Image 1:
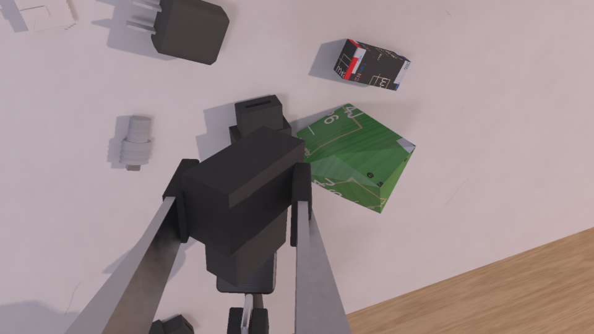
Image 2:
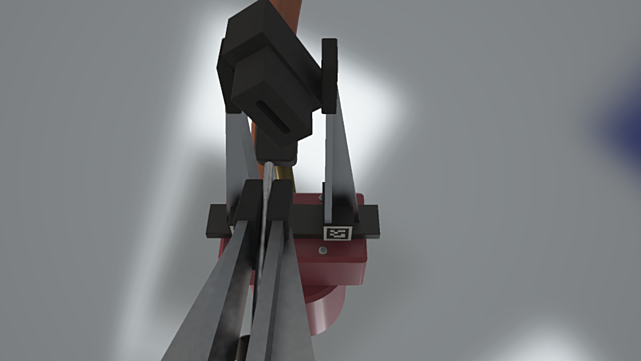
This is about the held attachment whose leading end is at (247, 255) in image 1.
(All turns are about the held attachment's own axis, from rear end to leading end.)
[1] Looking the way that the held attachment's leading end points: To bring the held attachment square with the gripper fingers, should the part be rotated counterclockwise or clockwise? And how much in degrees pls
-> Counterclockwise, 32°
